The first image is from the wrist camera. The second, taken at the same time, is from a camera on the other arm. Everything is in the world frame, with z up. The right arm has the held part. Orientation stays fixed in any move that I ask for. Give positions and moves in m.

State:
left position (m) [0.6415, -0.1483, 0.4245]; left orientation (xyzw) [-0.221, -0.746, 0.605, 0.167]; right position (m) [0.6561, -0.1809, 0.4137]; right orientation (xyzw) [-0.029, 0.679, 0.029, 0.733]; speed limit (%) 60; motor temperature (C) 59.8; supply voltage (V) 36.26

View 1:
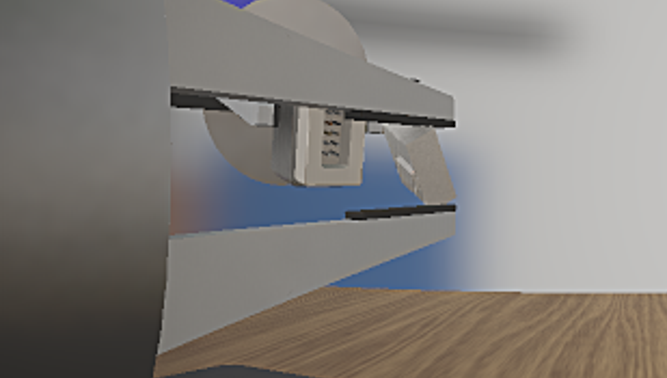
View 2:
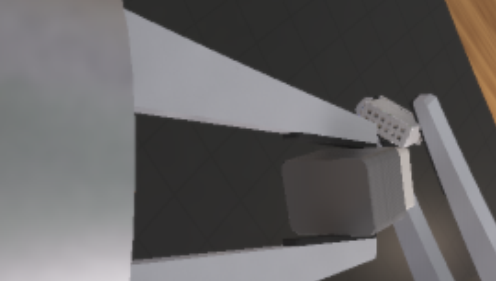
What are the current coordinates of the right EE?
[0.6561, -0.1809, 0.4137]
